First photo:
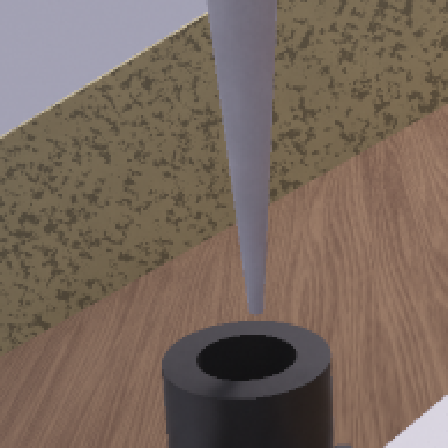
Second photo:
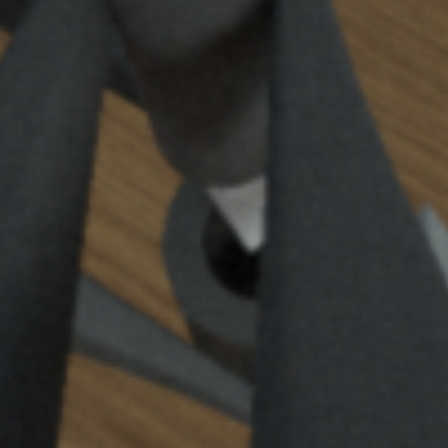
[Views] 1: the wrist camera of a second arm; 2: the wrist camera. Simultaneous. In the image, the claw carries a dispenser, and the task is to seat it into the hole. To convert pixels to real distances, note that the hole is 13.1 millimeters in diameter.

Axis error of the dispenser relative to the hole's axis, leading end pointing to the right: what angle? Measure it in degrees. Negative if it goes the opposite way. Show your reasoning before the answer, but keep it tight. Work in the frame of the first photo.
Leading end at (256, 311)
30 mm back along its center line: (245, 83)
If it were straight, that would be at (244, 83)
The difference has a component of 1.3 px to the right
At about 8.34 px/mm, that's 1.3 / 8.34 = 0.2 mm
Its tail end leans asin(0.2 / 30) = 0° that way
So: 0

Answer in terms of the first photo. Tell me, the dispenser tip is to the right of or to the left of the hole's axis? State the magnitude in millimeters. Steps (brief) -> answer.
Leading end at (256, 311), hole at (246, 356)
Gap along the axis ≈ 6.3 mm
Pushed straight in, it lands at (258, 355)
Its miss has a component of 11.9 px to the right
Scale that way ≈ 7.69 px/mm
Offset = 11.9 / 7.69 = 1.5 mm
So: Right, 1.5 mm
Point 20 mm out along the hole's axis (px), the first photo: (238, 212)
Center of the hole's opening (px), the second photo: (261, 238)
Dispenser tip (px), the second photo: (252, 238)
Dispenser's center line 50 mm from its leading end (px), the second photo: (223, 110)
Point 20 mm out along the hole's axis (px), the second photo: (252, 193)
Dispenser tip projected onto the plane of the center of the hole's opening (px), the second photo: (255, 252)
